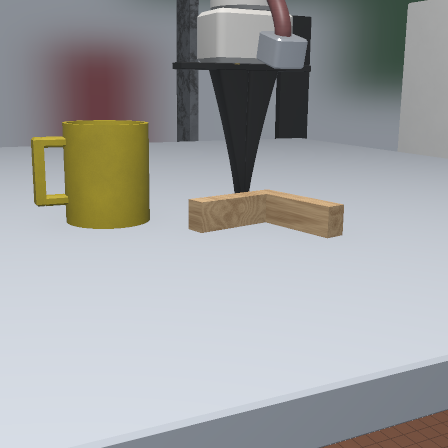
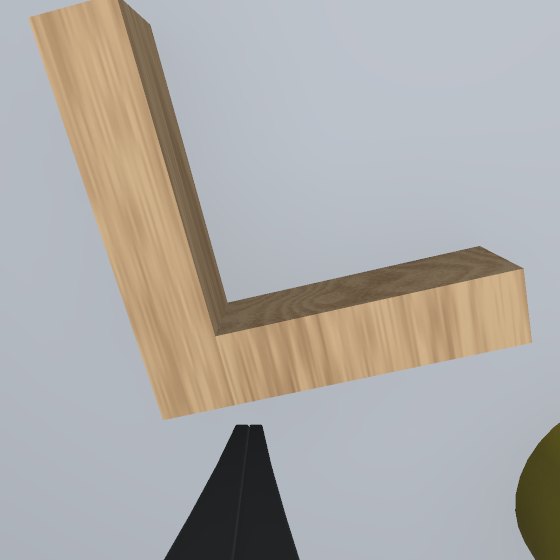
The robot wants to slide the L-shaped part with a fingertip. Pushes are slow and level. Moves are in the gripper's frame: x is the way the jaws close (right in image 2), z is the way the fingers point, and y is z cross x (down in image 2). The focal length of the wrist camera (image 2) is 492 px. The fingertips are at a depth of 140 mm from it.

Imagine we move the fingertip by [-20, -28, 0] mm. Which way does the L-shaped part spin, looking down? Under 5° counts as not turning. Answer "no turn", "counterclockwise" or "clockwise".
clockwise
